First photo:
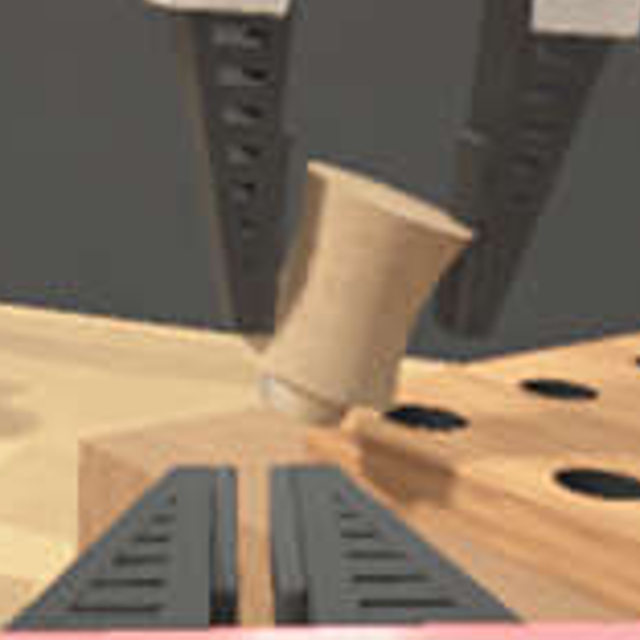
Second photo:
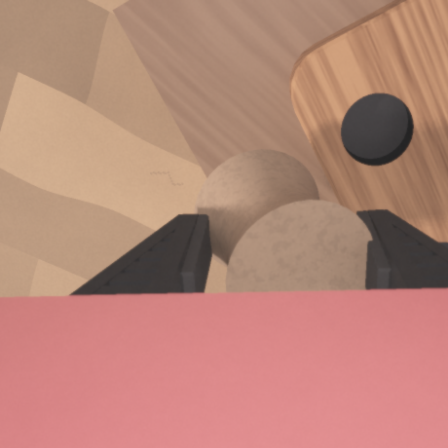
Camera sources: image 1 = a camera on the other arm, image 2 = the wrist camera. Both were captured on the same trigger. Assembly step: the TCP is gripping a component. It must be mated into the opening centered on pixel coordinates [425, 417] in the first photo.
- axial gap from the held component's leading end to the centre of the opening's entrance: 6.3 mm
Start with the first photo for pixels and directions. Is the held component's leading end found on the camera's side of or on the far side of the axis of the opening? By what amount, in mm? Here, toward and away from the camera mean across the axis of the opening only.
camera's side, 23.9 mm
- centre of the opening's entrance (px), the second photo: (377, 130)
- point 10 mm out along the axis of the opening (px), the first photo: (432, 364)
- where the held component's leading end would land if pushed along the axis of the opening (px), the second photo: (250, 193)
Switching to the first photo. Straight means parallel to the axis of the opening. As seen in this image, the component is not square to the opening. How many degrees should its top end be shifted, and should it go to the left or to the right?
17 degrees, to the left
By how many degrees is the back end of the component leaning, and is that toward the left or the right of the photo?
17°, toward the right.
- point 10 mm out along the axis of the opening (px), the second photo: (384, 139)
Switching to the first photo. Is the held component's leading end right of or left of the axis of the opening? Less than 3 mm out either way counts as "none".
left
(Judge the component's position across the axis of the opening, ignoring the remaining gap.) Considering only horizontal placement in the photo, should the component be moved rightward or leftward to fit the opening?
It should be moved rightward.
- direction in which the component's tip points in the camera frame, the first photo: [-0.36, 0.83, 0.42]
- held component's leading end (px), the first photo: (299, 409)
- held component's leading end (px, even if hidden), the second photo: (250, 201)
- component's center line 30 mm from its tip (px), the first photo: (372, 241)
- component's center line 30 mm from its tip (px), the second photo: (290, 257)
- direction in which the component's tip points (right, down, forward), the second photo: [-0.27, -0.47, 0.84]
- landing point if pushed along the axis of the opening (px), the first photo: (296, 444)
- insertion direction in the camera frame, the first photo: [-0.07, 0.89, 0.44]
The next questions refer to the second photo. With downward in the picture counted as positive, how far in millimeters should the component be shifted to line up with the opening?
-15.0 mm
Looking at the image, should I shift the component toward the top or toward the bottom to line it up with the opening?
Shift it toward the top of the image.
